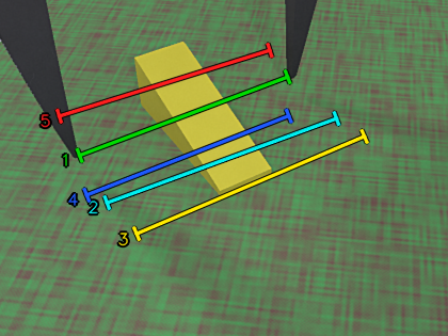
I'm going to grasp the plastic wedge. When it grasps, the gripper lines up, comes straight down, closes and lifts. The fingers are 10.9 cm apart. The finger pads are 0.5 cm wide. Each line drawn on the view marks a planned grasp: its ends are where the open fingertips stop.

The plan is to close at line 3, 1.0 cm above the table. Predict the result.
The fingers miss it, and close on air.
